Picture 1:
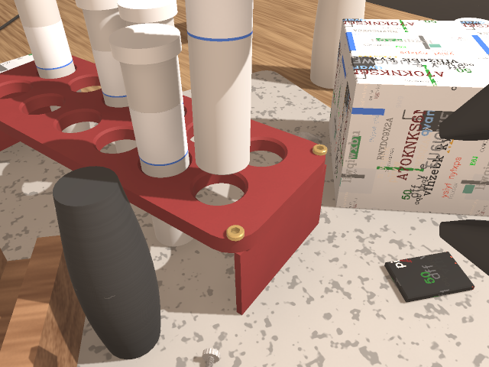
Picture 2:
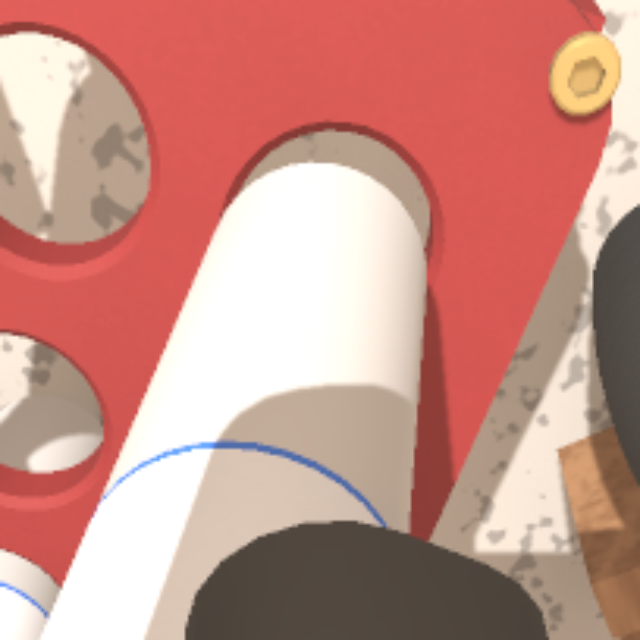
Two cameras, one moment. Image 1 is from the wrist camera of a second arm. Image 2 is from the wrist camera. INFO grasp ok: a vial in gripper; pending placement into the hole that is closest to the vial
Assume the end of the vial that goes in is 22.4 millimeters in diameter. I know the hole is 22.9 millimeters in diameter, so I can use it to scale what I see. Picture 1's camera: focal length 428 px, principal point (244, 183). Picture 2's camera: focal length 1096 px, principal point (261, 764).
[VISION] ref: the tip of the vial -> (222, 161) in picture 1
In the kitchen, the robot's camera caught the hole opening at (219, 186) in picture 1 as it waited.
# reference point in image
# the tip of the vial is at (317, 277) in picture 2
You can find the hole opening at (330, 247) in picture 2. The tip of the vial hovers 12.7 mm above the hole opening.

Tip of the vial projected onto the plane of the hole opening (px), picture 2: (319, 230)
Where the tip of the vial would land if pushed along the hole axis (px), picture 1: (224, 185)
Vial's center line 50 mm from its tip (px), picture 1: (220, 39)
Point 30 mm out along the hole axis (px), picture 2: (324, 374)
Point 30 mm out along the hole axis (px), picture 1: (215, 126)
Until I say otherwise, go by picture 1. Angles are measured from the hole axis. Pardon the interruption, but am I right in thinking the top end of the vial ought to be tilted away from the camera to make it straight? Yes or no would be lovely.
No
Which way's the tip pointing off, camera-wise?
Toward the camera.
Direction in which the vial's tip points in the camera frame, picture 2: [0.13, -0.71, 0.69]
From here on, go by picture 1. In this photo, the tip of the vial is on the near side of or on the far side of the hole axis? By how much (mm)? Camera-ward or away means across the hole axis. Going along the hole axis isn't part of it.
Far side, 0.3 mm
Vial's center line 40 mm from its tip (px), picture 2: (266, 488)
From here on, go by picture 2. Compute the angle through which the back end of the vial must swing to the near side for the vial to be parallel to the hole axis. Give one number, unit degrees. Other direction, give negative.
0
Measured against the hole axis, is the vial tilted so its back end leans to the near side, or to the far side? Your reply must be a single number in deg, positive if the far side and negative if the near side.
0
